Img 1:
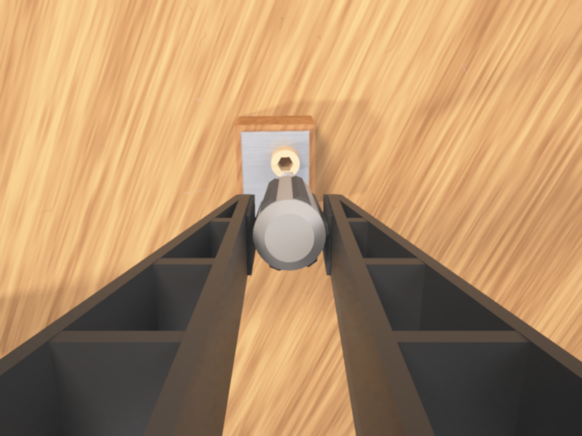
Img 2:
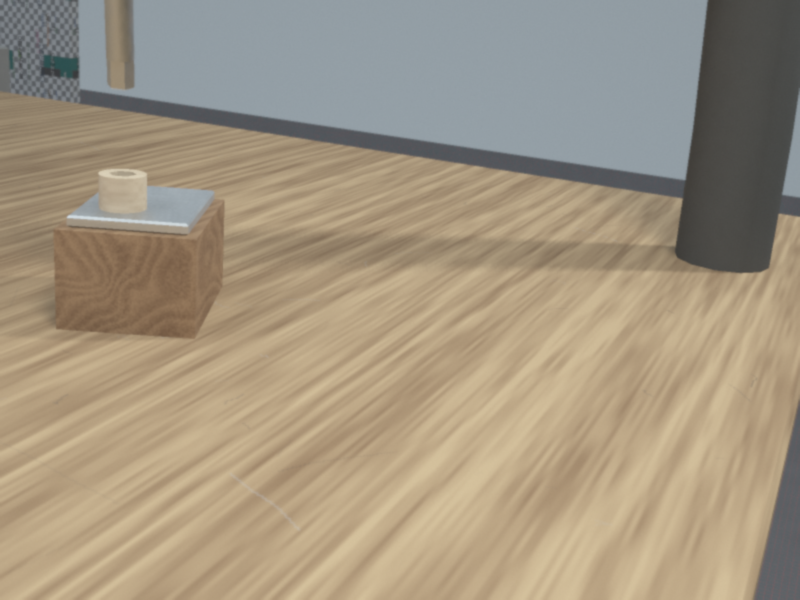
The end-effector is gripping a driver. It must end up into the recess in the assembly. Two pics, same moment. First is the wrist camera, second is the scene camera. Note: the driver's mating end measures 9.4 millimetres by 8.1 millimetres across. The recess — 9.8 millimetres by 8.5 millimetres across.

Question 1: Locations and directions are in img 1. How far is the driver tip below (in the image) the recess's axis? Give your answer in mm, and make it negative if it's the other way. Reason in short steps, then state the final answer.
Leading end at (287, 179), recess at (285, 164)
Gap along the axis ≈ 30.1 mm
Pushed straight in, it lands at (286, 165)
Its miss has a component of 1.5 px down in the image
Scale that way ≈ 1.67 px/mm
Offset = 1.5 / 1.67 = 0.9 mm
=> 0.9
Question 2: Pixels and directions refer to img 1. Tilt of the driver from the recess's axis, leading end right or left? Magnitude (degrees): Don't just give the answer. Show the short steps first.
Leading end at (287, 179)
50 mm back along its center line: (288, 191)
If it were straight, that would be at (291, 210)
The difference has a component of 2.8 px left
At about 2.33 px/mm, that's 2.8 / 2.33 = 1.2 mm
Its back end leans asin(1.2 / 50) = 1° that way, so its leading end points right
=> right, 1°
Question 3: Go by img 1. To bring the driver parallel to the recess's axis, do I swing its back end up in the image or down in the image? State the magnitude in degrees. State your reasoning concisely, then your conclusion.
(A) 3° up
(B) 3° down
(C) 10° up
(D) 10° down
Leading end at (287, 179)
50 mm back along its center line: (288, 191)
If it were straight, that would be at (291, 210)
The difference has a component of 19.1 px up in the image
At about 2.21 px/mm, that's 19.1 / 2.21 = 8.6 mm
Its back end leans asin(8.6 / 50) = 10° that way, so its leading end points down in the image
=> D
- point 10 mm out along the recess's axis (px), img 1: (285, 168)
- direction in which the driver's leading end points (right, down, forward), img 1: [0.00, -0.17, 0.99]
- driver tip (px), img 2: (121, 86)
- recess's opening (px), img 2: (122, 173)
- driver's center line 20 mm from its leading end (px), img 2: (119, 28)
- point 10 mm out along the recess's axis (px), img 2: (122, 145)
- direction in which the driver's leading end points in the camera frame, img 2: [-0.10, 0.88, 0.47]
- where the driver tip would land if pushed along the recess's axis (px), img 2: (121, 173)
